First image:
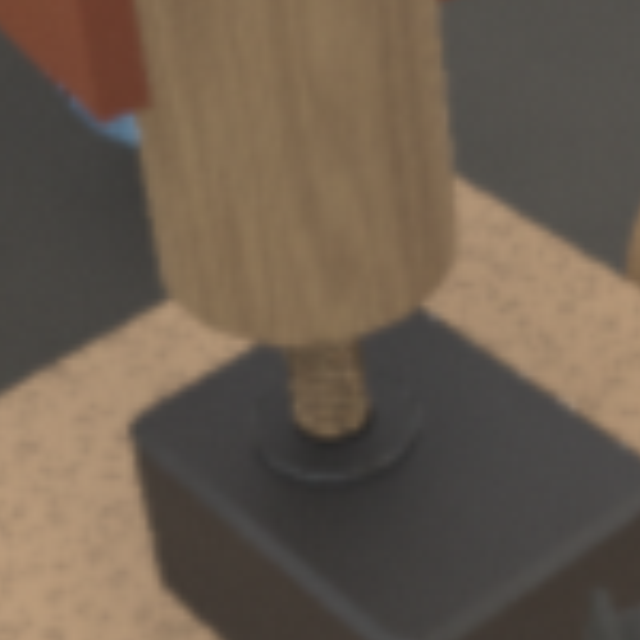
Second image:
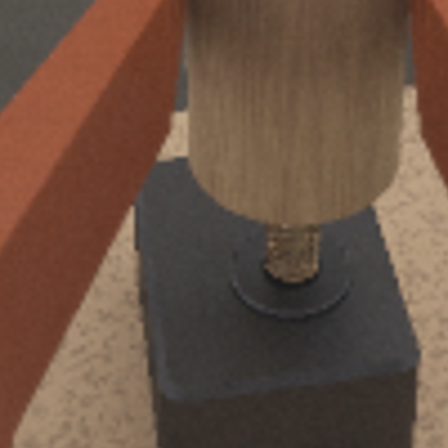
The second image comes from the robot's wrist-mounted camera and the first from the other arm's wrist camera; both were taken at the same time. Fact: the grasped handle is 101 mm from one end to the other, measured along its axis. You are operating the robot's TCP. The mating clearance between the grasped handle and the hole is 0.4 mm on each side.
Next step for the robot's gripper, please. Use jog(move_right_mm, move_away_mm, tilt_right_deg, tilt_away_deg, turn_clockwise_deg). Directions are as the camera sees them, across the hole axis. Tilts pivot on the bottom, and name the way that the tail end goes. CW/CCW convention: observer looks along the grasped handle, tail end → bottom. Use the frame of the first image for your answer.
jog(0.2, 0.0, 0, 0, 0)

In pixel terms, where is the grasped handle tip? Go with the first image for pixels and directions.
(331, 411)

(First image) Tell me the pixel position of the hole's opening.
(334, 418)

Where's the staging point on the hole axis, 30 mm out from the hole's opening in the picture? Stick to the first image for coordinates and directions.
(304, 188)

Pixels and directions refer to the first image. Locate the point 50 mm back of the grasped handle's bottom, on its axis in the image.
(276, 6)

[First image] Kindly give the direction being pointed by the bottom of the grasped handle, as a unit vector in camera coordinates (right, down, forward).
[0.10, 0.81, 0.58]

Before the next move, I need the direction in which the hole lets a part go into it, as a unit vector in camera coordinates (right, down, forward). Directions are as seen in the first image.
[0.10, 0.81, 0.58]

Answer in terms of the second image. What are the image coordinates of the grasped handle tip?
(292, 263)

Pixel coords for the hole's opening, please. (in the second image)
(291, 267)

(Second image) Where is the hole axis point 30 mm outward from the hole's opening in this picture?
(293, 108)

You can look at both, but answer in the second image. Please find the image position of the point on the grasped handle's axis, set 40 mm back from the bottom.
(296, 44)

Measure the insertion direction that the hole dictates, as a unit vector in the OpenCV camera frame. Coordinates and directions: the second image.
[-0.02, 0.87, 0.49]

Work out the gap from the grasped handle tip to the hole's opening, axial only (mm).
1.0 mm

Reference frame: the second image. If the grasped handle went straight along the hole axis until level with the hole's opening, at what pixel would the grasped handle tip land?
(292, 268)

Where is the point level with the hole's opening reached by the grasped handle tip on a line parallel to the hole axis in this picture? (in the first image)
(332, 418)

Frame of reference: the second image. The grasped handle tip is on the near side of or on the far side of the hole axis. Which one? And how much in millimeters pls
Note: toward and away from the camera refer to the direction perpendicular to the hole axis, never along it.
Near side, 0.1 mm
